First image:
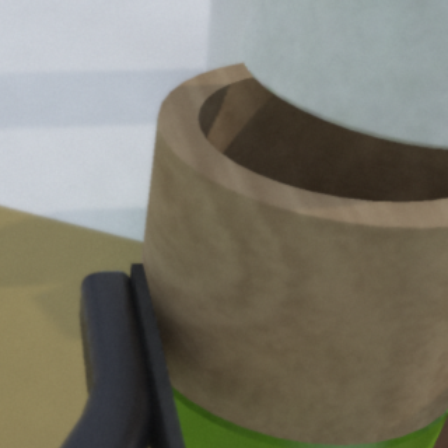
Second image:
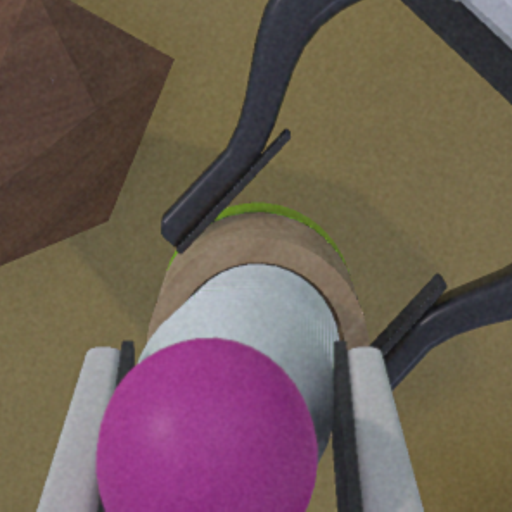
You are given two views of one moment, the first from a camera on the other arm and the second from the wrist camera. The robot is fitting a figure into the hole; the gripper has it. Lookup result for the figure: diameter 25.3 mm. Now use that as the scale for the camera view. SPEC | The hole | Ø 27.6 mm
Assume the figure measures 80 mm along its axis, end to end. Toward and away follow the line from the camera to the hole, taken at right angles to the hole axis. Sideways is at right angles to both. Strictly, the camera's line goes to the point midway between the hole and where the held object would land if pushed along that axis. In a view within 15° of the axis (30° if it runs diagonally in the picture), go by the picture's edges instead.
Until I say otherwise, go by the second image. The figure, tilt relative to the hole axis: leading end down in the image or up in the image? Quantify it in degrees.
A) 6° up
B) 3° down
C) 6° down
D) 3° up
C

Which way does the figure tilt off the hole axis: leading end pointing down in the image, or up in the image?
Down

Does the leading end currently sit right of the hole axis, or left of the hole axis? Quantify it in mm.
0.0 mm

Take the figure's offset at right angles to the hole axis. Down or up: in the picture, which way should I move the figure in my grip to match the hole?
down

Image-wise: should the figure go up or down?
Down
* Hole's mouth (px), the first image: [347, 127]
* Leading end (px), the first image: [378, 82]
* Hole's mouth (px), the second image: [257, 351]
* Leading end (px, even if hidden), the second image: [257, 348]
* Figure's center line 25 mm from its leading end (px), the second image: [243, 377]
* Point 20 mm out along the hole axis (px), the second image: [258, 389]
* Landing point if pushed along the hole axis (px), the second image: [257, 340]
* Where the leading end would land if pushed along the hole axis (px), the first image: [363, 133]

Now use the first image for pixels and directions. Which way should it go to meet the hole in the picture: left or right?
Left

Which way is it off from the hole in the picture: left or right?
Right
